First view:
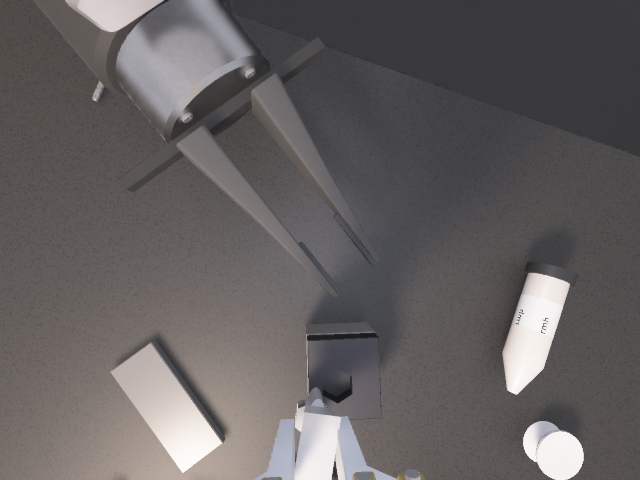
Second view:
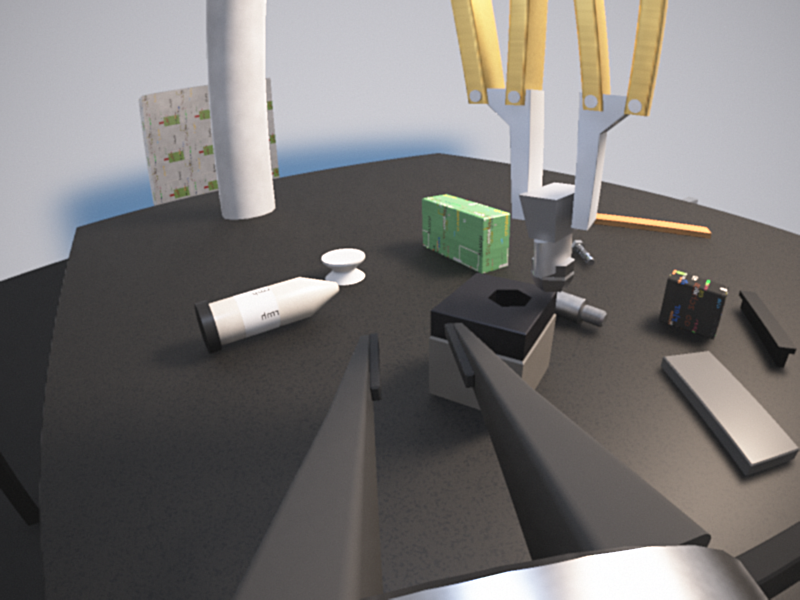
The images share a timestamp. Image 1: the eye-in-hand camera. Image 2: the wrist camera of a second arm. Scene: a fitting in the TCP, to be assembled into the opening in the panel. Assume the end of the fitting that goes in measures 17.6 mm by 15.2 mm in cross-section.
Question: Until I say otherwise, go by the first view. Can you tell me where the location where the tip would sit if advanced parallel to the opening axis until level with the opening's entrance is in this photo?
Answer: (310, 405)
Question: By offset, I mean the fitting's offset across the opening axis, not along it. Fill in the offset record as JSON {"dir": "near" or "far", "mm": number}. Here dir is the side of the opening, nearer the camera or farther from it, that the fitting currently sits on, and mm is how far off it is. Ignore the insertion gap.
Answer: {"dir": "far", "mm": 8}
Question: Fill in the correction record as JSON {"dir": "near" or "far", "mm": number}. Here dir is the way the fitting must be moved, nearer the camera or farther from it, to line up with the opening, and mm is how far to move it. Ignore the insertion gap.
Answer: {"dir": "near", "mm": 8}
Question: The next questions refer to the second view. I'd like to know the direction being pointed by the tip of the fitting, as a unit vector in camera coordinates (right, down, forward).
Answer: [0.08, 0.91, 0.41]
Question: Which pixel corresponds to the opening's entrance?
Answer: (510, 297)
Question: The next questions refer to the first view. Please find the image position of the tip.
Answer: (310, 409)
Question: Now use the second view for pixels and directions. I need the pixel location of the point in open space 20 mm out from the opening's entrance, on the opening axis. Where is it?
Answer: (513, 251)
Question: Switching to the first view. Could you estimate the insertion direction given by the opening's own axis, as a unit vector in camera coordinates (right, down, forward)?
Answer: [-0.05, 0.05, 1.00]
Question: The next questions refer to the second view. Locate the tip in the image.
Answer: (551, 286)
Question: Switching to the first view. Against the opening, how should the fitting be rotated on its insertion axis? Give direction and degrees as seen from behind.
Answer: Anticlockwise 11°
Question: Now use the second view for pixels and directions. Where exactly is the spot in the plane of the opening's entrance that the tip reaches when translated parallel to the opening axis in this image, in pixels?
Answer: (550, 296)
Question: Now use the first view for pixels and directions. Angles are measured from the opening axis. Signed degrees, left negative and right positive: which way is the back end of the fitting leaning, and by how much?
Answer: +2°
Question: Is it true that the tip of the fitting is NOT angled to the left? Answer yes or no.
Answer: no
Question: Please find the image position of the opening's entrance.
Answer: (337, 386)
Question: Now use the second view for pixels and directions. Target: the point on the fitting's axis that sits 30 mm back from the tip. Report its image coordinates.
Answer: (555, 214)
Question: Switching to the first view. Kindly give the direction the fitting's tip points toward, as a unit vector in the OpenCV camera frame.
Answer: [-0.09, 0.05, 0.99]
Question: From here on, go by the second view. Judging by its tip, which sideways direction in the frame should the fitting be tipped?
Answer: Left
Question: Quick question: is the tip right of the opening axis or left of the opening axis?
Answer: Right
